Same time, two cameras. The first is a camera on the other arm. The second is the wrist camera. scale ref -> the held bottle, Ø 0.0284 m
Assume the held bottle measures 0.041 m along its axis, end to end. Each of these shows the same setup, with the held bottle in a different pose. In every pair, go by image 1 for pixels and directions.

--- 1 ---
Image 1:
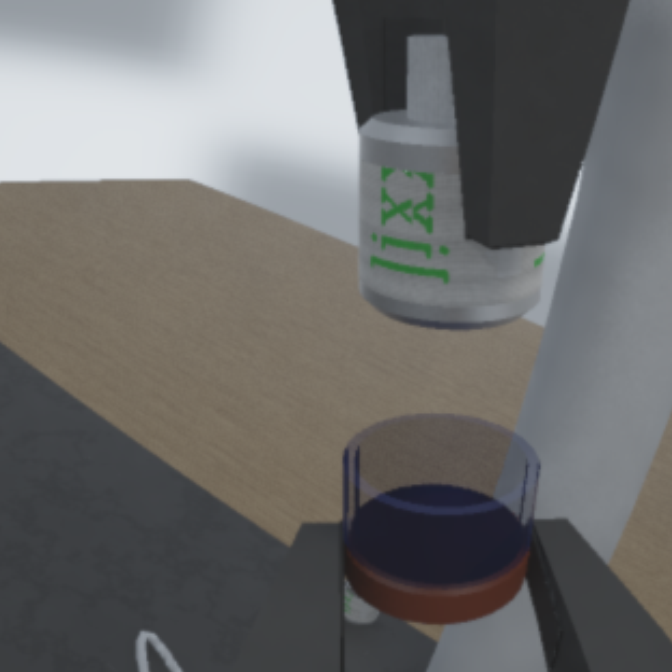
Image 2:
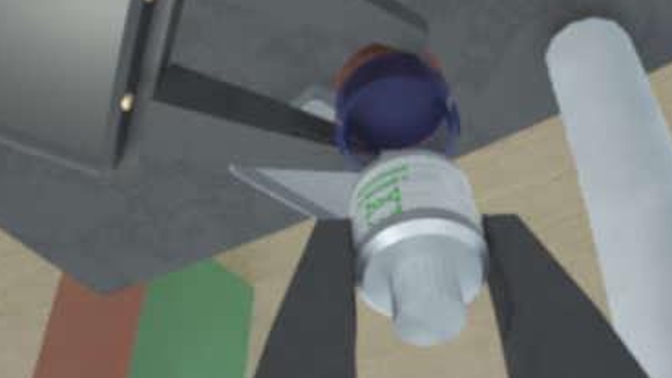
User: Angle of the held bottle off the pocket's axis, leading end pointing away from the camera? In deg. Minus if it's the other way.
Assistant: 0
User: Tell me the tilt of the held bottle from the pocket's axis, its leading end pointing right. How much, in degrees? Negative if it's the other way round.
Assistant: 0
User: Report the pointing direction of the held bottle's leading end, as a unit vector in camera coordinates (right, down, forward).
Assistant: [0.01, 0.91, 0.41]
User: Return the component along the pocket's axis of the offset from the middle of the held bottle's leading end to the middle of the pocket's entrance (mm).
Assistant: 28.4 mm

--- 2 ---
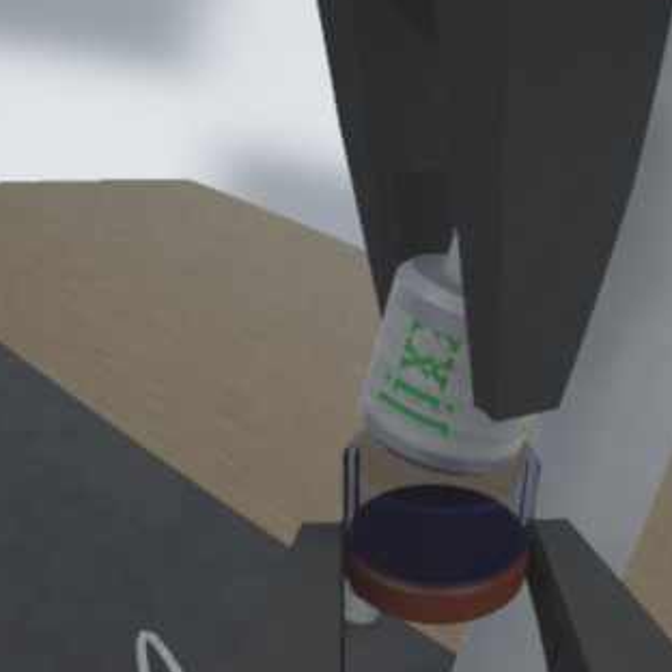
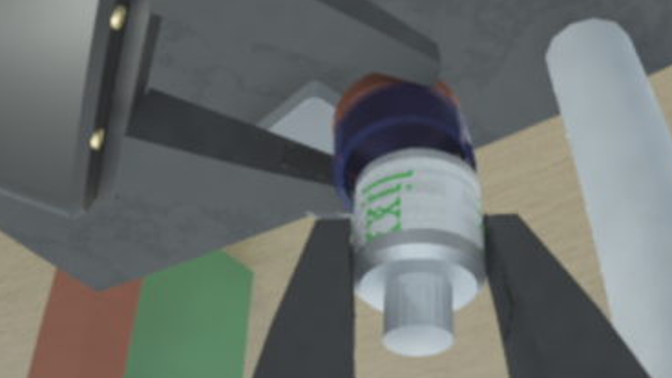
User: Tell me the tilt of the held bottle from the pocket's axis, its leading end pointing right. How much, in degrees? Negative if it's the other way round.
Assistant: -14
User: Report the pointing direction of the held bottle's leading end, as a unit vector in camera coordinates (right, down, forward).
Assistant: [-0.23, 0.88, 0.41]
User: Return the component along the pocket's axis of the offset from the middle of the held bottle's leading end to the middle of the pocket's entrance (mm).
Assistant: 3.1 mm

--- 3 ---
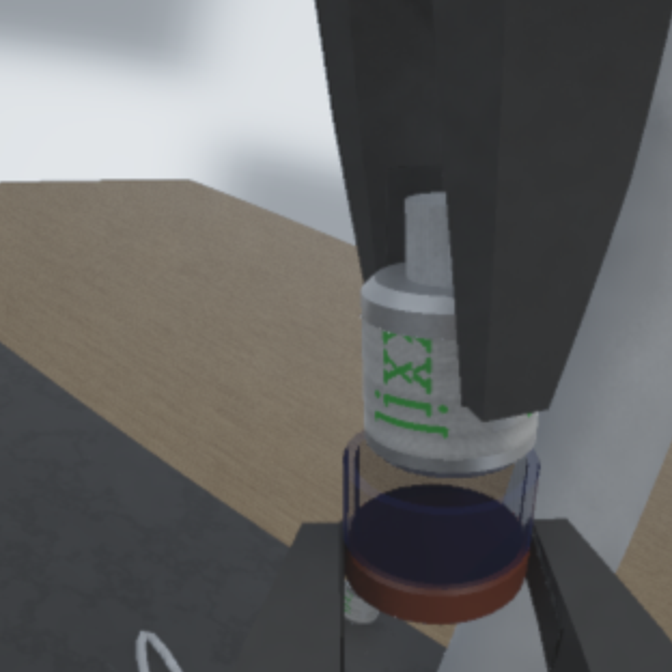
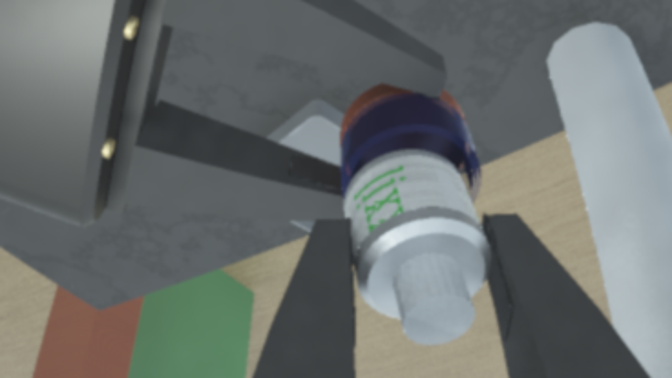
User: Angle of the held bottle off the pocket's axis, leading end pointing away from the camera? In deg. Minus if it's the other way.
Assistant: -4
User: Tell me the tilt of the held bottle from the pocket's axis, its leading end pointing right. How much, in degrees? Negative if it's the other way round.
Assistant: 2
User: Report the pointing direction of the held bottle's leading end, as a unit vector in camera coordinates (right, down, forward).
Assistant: [0.04, 0.94, 0.34]
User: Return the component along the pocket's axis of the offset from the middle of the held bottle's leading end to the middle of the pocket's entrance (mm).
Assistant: 4.2 mm

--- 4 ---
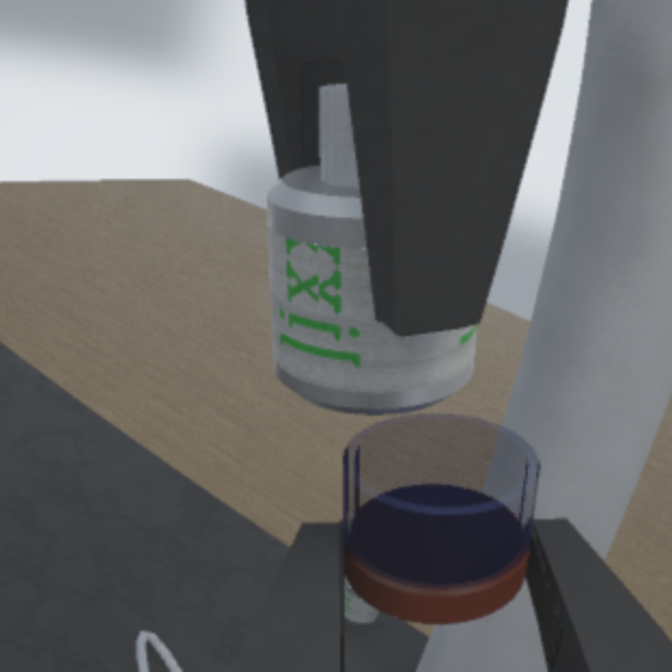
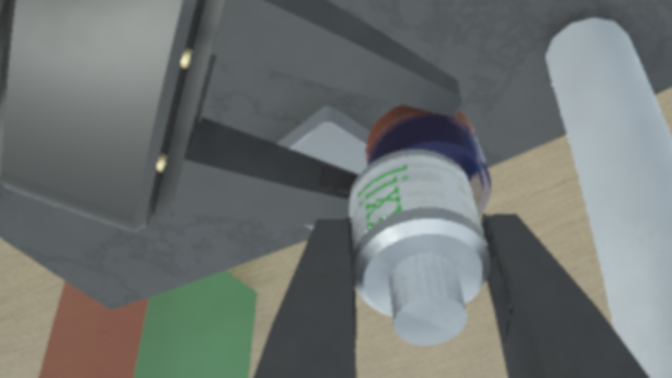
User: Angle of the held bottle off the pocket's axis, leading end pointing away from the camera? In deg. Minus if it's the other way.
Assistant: 0
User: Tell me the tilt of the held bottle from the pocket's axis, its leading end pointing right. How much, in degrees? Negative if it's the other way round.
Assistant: 0
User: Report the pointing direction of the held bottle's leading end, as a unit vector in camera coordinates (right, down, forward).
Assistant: [0.01, 0.91, 0.41]
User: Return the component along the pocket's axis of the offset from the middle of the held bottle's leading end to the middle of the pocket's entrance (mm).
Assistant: 22.1 mm
